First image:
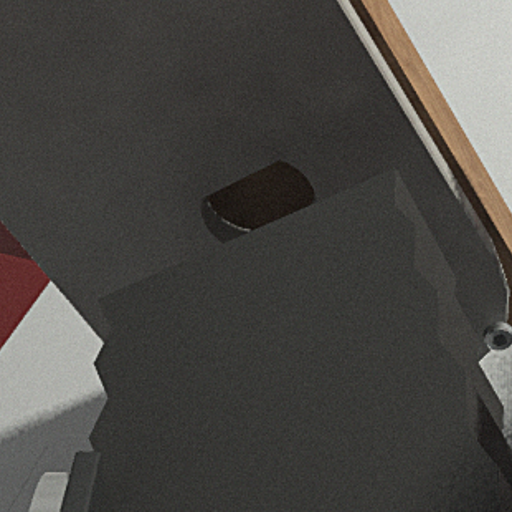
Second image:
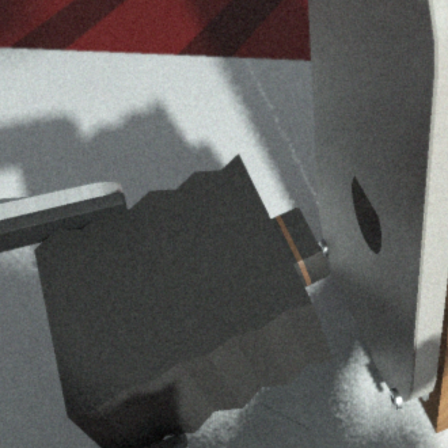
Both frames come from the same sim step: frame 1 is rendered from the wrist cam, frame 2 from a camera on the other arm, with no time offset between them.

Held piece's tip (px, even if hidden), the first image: (275, 251)
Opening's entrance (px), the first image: (258, 206)
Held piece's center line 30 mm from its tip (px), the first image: (311, 482)
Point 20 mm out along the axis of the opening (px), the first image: (252, 307)
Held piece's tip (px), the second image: (314, 240)
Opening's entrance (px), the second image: (366, 214)
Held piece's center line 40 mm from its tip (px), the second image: (104, 338)
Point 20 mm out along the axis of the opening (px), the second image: (266, 241)
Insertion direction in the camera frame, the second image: [0.91, -0.23, 0.34]
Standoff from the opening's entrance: 11.6 mm
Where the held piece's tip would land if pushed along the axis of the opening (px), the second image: (371, 224)
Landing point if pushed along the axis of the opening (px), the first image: (277, 197)
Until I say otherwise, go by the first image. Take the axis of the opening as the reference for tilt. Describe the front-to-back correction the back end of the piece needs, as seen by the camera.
Leaning toward the camera
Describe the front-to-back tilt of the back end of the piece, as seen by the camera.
Leaning away from the camera
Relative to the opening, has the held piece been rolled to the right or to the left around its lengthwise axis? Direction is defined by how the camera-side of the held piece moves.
Right
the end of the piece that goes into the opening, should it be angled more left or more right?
right
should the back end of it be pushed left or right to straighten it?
left
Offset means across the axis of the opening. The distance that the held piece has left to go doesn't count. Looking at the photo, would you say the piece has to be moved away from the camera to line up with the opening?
Yes
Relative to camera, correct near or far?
Far
